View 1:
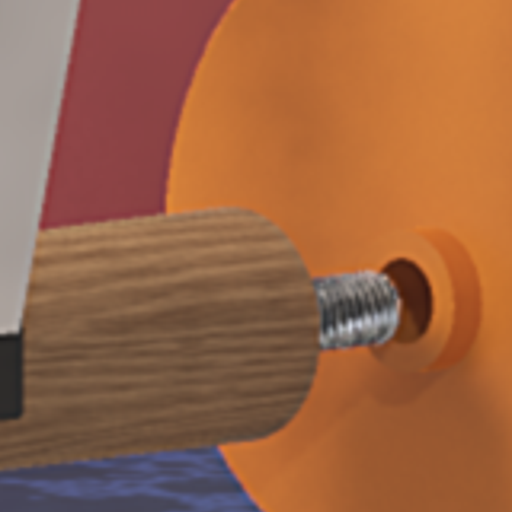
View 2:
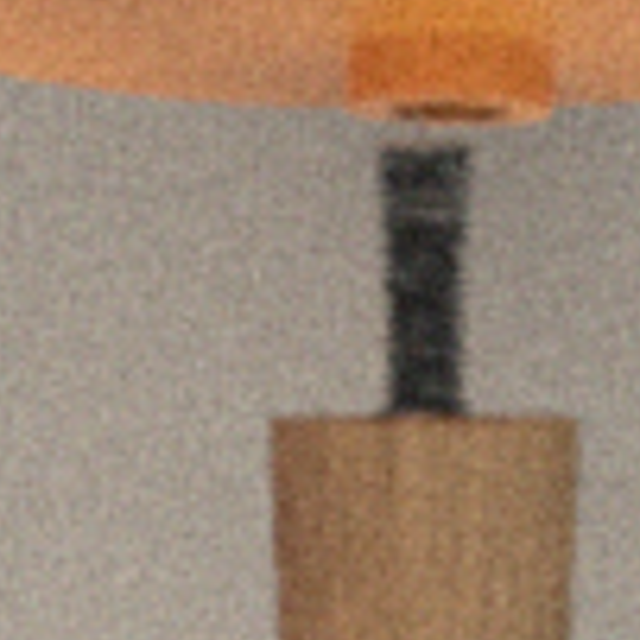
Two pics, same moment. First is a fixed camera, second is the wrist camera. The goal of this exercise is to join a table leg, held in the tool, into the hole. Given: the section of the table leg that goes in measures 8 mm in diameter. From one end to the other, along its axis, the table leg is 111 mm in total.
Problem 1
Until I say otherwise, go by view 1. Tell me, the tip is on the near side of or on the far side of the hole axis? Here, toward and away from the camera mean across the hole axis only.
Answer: Far side

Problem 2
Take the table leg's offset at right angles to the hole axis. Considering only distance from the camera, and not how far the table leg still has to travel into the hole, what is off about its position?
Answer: It is too far from the camera
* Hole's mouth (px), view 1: (403, 301)
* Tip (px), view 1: (376, 307)
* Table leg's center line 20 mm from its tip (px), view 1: (236, 324)
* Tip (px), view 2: (424, 144)
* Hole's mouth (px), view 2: (449, 111)
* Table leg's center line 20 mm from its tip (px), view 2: (424, 420)
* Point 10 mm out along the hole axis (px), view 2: (445, 254)
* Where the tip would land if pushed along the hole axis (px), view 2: (425, 112)
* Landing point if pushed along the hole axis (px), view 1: (391, 306)
